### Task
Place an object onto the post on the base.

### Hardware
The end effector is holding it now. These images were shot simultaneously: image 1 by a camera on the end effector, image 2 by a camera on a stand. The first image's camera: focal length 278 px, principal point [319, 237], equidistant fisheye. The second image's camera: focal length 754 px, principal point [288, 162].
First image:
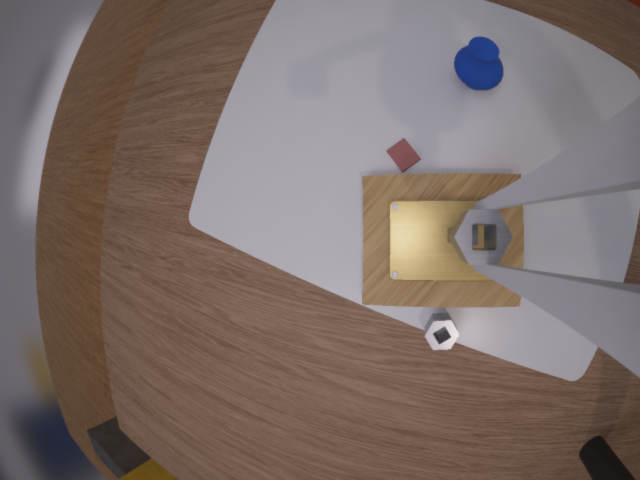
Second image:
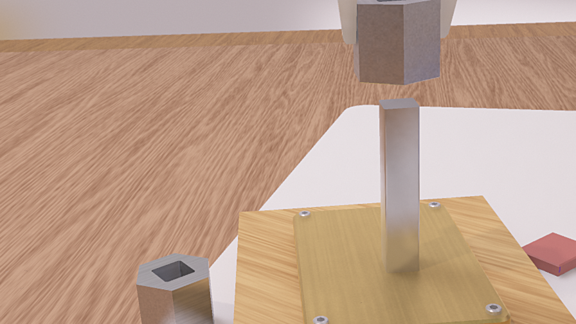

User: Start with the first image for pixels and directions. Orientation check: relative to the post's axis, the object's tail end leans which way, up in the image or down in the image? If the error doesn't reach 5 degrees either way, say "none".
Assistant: none

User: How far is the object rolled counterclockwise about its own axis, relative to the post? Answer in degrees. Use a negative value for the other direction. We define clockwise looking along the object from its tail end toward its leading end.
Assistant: 0

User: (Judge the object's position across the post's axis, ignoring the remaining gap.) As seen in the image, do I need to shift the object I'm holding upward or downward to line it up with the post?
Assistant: upward

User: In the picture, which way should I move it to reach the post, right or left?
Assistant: left
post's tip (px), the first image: [468, 235]
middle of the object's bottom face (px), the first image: [473, 236]
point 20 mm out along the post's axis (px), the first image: [475, 234]
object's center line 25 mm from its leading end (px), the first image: [483, 237]
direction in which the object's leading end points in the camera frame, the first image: [0.34, 0.00, 0.94]
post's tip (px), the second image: [398, 103]
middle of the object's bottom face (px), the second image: [395, 75]
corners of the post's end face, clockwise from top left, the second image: [378, 99], [413, 97], [420, 106], [383, 109]
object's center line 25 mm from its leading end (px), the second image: [394, 2]
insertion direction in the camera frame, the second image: [0.06, 0.94, 0.34]
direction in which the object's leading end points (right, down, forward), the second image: [0.06, 0.94, 0.34]
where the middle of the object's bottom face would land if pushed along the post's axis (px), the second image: [396, 104]
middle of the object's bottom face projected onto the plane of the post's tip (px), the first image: [470, 236]

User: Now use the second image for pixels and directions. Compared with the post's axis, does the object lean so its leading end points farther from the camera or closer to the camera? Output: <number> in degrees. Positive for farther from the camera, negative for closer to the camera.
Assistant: 0
